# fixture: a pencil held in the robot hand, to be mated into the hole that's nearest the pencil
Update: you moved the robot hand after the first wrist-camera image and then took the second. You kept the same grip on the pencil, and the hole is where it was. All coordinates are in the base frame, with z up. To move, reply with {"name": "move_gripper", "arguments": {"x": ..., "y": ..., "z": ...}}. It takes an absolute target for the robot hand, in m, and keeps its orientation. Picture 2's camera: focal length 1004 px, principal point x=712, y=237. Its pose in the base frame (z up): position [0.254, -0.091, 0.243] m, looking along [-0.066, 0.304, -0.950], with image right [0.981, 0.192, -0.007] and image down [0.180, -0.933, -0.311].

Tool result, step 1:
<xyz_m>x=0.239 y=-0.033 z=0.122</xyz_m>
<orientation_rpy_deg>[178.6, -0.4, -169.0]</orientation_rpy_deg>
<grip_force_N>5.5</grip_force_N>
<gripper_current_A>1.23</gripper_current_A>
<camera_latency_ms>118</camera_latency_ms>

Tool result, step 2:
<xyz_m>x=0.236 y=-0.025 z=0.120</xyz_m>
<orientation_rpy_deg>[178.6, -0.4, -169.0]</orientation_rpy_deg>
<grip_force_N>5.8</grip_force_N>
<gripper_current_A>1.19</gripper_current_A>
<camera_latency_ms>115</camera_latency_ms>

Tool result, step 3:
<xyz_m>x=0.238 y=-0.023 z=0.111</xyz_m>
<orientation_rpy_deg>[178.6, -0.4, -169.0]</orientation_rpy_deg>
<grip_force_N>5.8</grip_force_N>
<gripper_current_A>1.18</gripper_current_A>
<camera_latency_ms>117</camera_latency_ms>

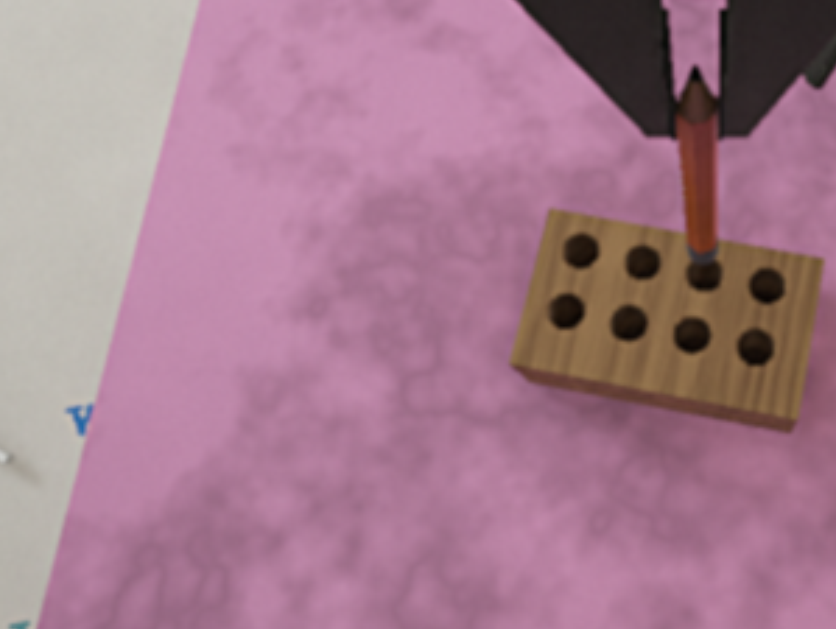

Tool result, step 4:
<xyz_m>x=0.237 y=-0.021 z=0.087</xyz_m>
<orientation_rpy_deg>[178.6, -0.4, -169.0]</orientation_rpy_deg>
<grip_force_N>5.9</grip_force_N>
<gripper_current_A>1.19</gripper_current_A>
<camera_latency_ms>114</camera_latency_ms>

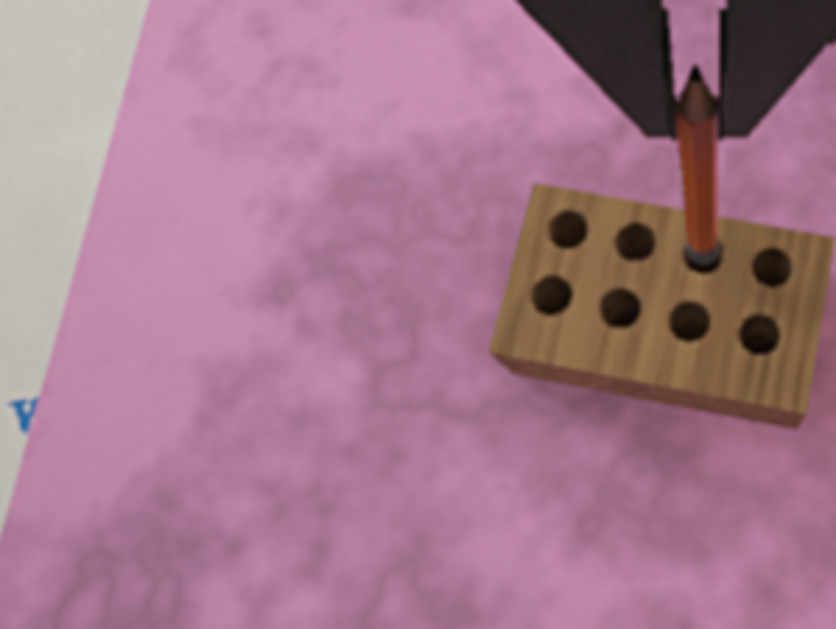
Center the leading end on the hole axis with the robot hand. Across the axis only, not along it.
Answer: {"name": "move_gripper", "arguments": {"x": 0.237, "y": -0.020, "z": 0.087}}
